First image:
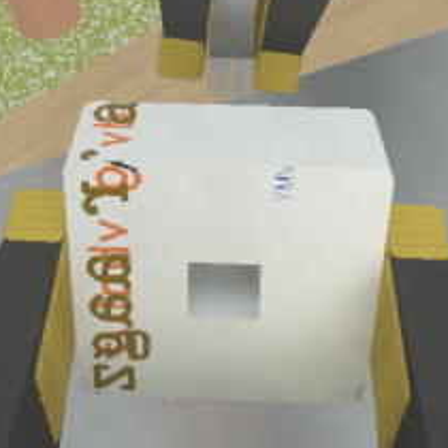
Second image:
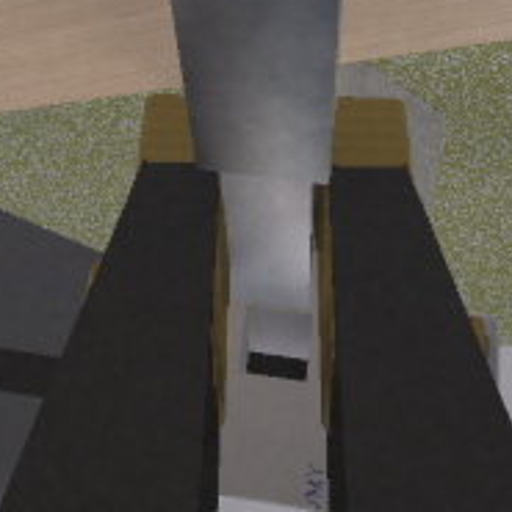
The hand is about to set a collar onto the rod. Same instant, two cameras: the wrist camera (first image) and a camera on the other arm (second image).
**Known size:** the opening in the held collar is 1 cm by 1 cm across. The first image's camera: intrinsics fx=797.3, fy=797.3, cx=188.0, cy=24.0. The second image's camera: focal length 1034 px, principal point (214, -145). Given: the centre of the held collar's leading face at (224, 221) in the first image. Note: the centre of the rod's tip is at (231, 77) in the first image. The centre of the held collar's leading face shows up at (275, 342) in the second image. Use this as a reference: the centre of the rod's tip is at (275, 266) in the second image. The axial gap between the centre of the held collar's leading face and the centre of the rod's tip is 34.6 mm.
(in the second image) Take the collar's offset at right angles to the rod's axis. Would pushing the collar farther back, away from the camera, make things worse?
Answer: Yes
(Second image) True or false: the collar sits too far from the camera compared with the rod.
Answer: True
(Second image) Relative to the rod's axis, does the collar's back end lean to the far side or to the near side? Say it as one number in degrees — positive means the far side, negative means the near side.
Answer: -8
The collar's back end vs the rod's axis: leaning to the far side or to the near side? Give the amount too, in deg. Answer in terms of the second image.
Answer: Near side, 8°
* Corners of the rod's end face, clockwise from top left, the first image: (208, 57), (255, 59), (253, 96), (207, 94)
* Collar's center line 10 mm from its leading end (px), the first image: (223, 266)
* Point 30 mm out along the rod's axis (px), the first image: (229, 191)
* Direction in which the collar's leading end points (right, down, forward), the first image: [0.05, -0.43, 0.90]
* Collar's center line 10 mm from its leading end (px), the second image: (275, 373)
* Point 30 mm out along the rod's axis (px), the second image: (278, 346)
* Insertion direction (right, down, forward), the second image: [-0.06, -0.67, -0.74]
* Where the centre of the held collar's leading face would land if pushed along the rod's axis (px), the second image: (271, 250)
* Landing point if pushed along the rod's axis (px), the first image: (227, 84)
